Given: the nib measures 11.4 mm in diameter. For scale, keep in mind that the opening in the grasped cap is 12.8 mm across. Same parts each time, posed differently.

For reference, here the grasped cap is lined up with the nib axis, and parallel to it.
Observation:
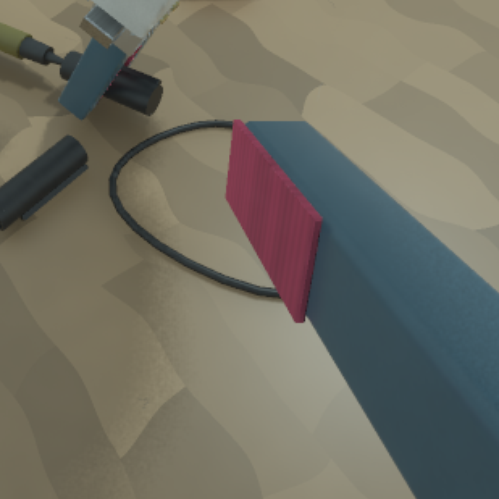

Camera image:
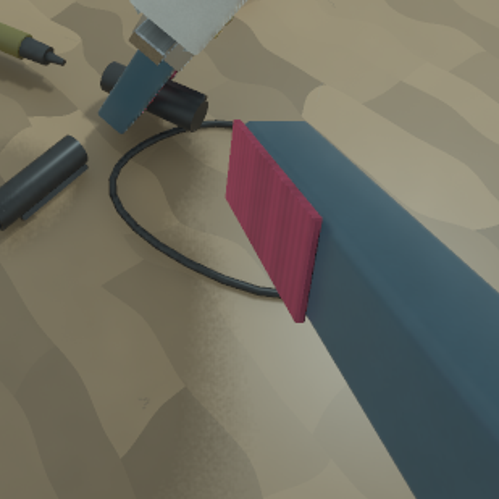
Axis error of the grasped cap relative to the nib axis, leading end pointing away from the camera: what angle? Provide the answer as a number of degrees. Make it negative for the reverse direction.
3
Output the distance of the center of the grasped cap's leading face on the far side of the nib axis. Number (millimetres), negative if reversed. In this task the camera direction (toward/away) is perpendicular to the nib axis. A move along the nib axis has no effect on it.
1

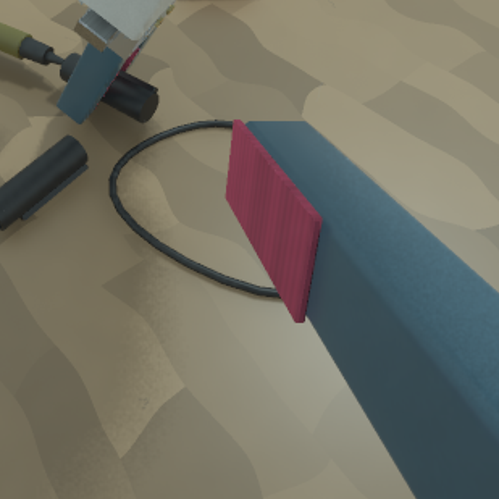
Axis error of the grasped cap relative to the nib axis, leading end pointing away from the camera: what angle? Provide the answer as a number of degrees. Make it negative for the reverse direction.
4
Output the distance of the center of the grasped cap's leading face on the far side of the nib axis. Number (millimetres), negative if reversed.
1
